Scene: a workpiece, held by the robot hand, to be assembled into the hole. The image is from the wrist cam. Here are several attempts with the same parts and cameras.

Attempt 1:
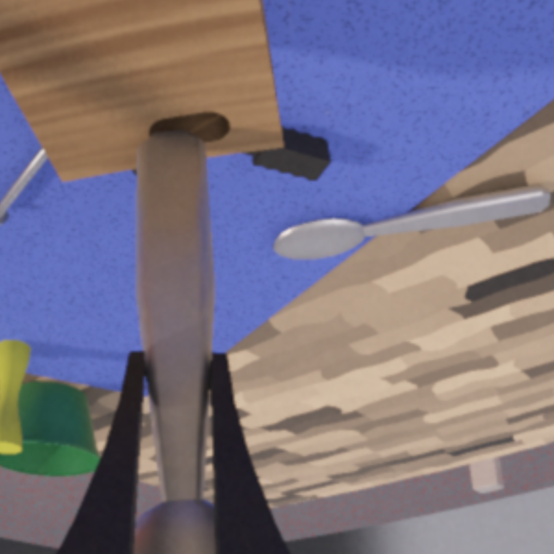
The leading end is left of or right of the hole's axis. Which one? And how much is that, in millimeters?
Left, 4 mm

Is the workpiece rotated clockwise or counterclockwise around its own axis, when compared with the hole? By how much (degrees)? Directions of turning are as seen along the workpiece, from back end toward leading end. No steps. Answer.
Clockwise, 7.7°

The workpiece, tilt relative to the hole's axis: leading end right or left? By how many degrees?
Left, 1.8°

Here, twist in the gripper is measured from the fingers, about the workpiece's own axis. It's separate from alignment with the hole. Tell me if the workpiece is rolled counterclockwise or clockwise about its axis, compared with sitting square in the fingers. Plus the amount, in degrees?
Counterclockwise, 6.3°
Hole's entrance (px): (189, 130)
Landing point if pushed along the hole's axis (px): (170, 136)
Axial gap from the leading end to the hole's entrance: 0 mm

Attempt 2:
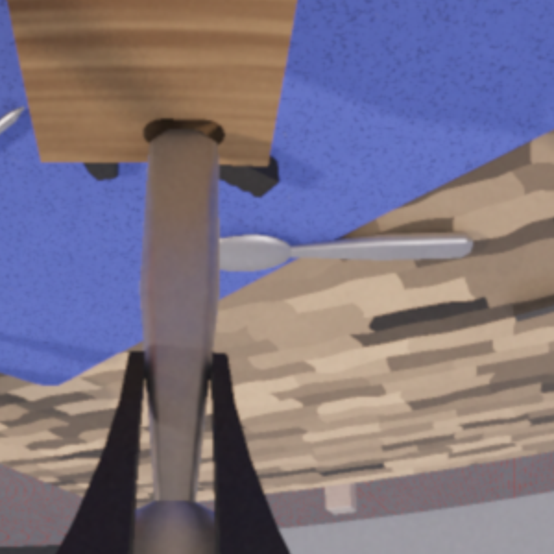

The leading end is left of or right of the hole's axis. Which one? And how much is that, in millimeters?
0 mm

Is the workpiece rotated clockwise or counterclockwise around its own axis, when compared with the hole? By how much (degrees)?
0.0°

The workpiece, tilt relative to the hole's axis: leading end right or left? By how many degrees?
0.0°

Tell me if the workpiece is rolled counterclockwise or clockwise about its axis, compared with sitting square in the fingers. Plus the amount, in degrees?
0.0°
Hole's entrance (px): (183, 134)
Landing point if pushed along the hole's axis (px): (183, 134)
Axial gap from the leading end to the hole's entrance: 0 mm

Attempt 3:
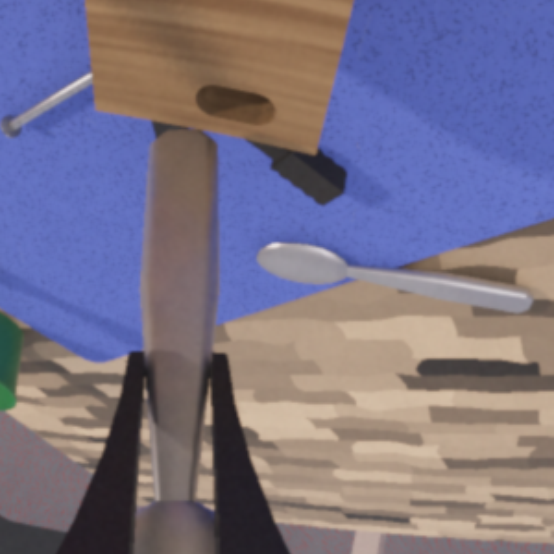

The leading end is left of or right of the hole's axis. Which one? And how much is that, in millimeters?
Left, 9 mm

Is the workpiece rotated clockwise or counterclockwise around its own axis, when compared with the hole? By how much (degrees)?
Counterclockwise, 6.5°

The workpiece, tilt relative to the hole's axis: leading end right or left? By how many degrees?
Left, 14.0°

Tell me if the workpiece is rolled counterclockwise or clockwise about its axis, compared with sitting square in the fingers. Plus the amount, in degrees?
Counterclockwise, 6.5°
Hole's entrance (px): (235, 105)
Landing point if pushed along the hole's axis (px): (192, 113)
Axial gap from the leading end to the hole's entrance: 8 mm
